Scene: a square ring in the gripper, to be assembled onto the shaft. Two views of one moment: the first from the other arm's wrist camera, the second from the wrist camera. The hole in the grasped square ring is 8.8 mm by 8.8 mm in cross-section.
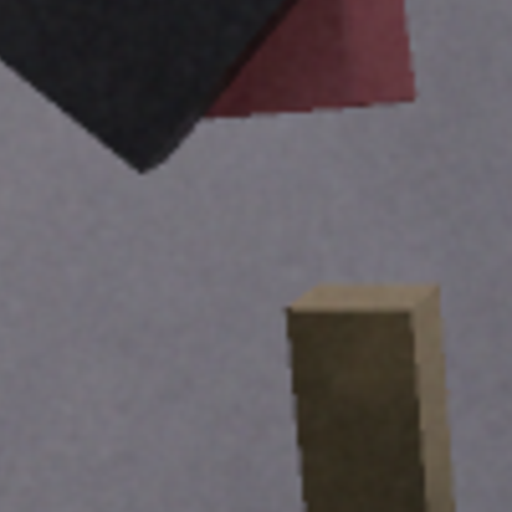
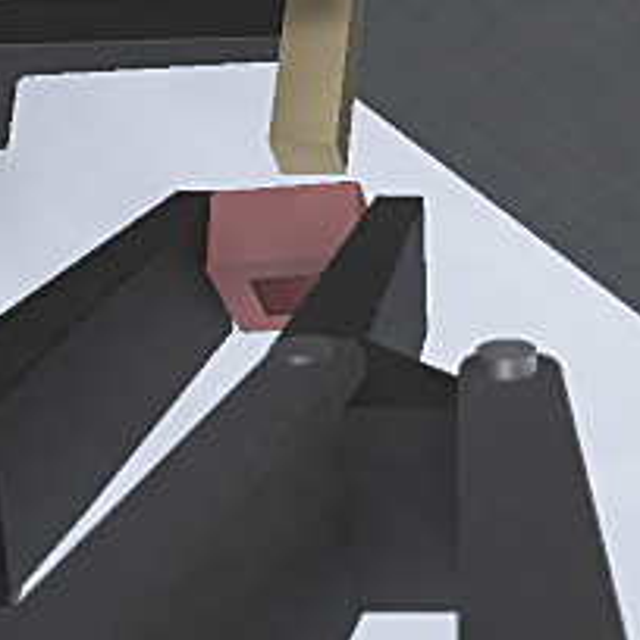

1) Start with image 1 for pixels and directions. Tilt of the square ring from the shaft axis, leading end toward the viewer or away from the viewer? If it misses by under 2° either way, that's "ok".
toward
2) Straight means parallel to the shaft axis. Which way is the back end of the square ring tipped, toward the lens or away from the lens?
Away from the lens
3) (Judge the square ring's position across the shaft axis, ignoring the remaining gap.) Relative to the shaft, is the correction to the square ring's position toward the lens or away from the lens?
Toward the lens
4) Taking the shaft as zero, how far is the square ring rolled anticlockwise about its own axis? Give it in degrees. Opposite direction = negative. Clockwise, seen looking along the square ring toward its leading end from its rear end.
1
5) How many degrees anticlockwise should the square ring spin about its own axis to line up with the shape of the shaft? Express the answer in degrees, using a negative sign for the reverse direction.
-1
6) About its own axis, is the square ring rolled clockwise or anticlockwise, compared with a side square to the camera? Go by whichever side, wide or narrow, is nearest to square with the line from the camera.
clockwise
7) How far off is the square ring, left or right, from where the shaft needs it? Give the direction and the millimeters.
5 mm left
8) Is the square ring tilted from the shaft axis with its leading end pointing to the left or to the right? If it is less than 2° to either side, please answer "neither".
right
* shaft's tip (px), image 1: (364, 296)
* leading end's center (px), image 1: (266, 114)
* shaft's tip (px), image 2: (307, 158)
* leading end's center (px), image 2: (300, 222)
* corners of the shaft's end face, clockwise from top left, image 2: (267, 142), (335, 143), (346, 175), (281, 174)
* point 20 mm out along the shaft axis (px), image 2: (290, 310)
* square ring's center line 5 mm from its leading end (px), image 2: (299, 260)
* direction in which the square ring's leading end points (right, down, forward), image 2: [-0.11, -0.86, 0.50]
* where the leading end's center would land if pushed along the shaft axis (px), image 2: (310, 136)
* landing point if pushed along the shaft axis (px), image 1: (283, 291)
